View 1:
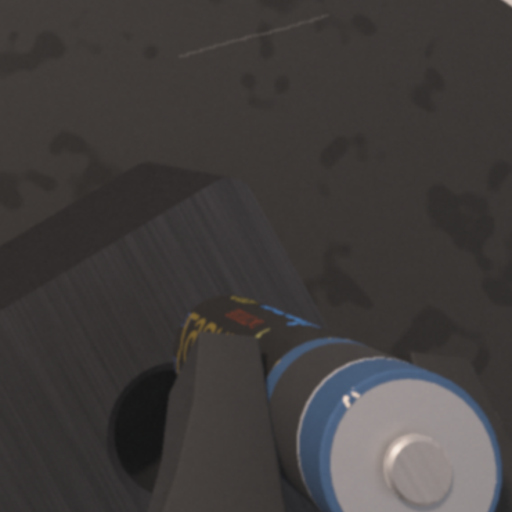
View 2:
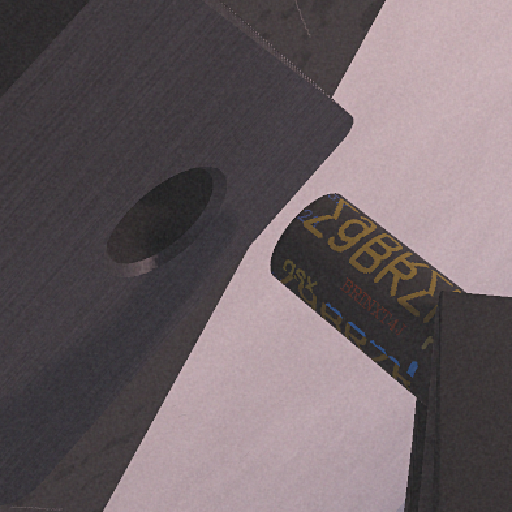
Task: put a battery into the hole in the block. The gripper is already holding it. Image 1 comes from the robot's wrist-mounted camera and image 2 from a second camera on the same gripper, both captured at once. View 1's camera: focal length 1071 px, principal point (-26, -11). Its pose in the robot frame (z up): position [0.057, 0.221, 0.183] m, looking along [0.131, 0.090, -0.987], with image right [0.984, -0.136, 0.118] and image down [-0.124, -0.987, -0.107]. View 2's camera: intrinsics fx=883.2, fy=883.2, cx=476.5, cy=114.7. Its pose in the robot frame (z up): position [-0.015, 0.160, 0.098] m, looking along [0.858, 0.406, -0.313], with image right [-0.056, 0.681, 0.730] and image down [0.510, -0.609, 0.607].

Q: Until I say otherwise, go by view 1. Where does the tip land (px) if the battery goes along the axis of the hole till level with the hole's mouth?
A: (197, 333)

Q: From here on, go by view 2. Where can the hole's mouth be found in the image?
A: (168, 222)

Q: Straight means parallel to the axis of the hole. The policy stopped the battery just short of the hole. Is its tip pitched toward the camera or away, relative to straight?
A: Its tip is pitched away from the camera.

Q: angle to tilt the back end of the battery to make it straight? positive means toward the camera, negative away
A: -3°

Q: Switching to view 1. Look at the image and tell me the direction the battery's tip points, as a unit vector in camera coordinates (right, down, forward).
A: [-0.05, 0.16, 0.99]

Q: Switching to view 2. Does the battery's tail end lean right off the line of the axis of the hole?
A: yes

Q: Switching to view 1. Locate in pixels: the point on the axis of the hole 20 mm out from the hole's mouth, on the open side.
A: (231, 489)

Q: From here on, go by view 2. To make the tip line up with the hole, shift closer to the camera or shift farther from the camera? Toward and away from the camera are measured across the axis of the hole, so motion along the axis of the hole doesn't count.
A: closer

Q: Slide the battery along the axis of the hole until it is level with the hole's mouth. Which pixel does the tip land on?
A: (248, 178)

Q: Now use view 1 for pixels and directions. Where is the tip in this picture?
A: (229, 354)

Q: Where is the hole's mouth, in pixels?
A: (177, 436)

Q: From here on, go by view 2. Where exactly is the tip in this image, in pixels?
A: (306, 234)

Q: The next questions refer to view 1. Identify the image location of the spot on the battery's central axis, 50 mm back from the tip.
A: (413, 467)

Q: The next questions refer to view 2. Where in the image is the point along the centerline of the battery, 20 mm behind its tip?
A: (415, 322)

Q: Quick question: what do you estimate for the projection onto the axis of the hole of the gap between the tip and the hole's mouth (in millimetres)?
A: 12.4 mm

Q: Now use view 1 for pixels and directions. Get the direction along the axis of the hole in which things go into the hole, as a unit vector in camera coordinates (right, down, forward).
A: [-0.12, 0.11, 0.99]
